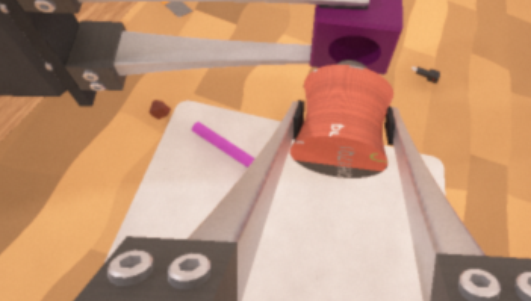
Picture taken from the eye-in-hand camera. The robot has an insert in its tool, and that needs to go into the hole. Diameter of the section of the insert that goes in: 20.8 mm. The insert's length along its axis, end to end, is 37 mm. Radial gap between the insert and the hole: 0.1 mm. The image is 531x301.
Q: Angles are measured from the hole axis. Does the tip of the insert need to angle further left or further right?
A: Further left
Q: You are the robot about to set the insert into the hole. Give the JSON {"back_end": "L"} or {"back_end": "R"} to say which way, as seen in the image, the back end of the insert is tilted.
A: {"back_end": "L"}
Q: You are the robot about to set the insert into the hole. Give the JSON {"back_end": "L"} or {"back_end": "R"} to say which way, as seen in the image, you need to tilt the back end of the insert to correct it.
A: {"back_end": "R"}
